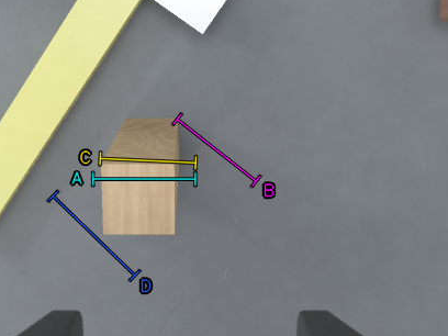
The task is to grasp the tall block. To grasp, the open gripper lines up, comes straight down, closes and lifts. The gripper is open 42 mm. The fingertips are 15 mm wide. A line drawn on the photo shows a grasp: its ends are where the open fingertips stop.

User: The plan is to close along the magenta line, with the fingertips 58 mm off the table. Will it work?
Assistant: No.
